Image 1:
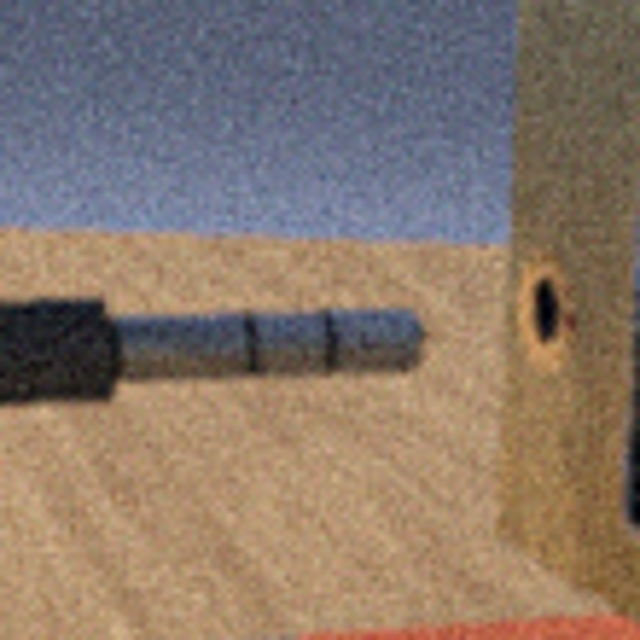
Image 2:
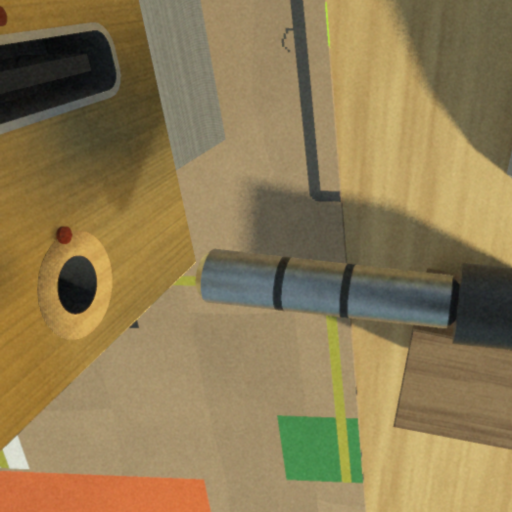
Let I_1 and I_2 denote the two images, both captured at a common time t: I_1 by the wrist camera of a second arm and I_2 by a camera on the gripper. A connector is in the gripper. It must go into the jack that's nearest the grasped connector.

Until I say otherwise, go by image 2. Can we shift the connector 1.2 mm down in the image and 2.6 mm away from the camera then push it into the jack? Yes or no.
No. That move goes the wrong way. Tilt the connector's tail end 6° up in the image and 6° toward the camera, pivoting on its tip. Shift the connector 1.2 mm down in the image and 2.6 mm toward the camera. Then push it straight in.
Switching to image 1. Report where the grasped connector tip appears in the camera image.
(421, 340)
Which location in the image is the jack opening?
(546, 310)
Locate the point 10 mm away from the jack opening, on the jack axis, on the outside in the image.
(454, 311)
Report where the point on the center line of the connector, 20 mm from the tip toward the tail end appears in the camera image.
(215, 346)
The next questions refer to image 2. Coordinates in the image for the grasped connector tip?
(203, 274)
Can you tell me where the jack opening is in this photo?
(77, 284)
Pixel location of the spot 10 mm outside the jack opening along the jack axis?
(163, 284)
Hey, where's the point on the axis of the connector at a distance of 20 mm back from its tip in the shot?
(373, 293)
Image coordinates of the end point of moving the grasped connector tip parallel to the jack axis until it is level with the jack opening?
(93, 274)
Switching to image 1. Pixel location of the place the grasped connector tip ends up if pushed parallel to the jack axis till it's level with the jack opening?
(544, 338)
